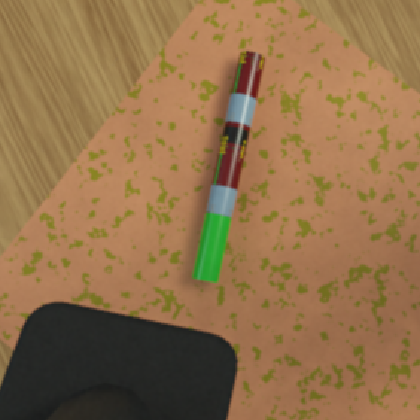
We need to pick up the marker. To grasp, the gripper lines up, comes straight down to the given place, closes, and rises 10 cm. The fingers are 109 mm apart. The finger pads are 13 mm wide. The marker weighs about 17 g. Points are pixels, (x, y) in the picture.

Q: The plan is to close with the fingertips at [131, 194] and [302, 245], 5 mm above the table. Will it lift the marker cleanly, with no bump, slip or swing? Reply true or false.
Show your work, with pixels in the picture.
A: Way in: clear.
The fingers overlap it by 12 mm from their tips.
Width at the pads: 16 mm
Once gripped, the pads press on it head-on.
Weight: about 17 g
Center of mass: [228, 167], 31 mm horizontally from the middle of where it's gripped
The pads can hold that.
Answer: true
